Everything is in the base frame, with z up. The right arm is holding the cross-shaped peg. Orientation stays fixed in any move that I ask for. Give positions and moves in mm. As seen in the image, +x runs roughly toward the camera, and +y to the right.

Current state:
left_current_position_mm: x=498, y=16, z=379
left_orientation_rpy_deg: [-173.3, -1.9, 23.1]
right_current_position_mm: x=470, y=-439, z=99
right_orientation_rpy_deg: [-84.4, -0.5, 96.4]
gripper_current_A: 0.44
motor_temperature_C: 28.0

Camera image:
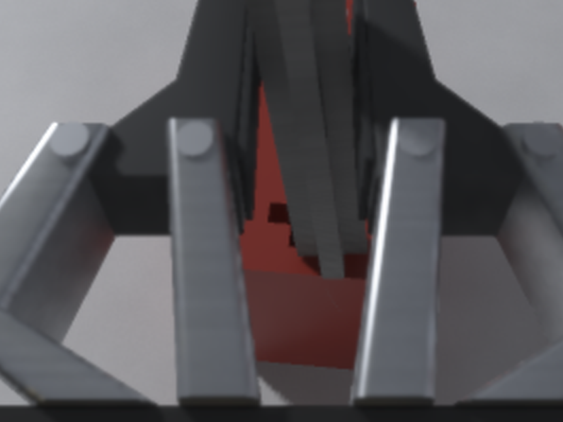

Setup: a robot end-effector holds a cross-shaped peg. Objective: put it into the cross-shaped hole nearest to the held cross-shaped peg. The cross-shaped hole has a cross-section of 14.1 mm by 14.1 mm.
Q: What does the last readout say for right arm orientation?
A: [-84.4, -0.5, 96.4]
